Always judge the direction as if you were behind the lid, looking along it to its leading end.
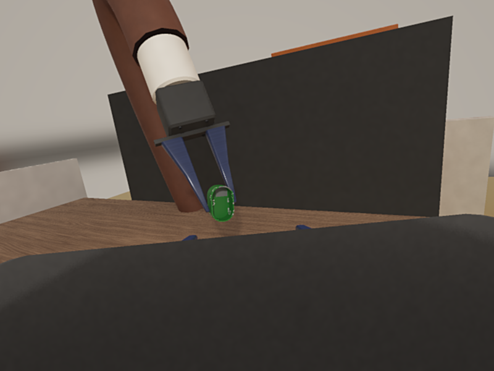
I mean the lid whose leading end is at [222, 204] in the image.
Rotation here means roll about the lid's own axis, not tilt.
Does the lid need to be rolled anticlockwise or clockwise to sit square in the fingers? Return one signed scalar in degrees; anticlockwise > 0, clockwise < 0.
-14
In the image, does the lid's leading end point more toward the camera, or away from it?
Toward
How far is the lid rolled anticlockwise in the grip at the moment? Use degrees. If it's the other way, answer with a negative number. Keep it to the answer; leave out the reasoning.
14
